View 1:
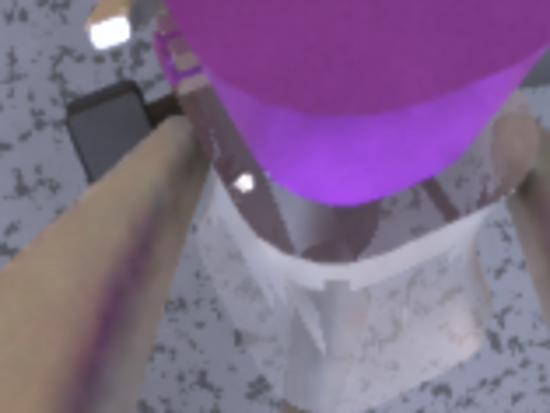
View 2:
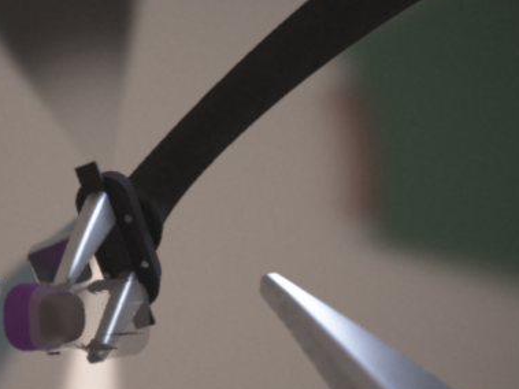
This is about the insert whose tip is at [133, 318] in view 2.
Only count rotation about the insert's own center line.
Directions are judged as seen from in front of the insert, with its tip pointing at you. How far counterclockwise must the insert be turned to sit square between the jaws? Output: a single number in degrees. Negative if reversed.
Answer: 28
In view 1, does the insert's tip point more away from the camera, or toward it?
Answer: away
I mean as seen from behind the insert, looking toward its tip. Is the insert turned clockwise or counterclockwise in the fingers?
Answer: counterclockwise
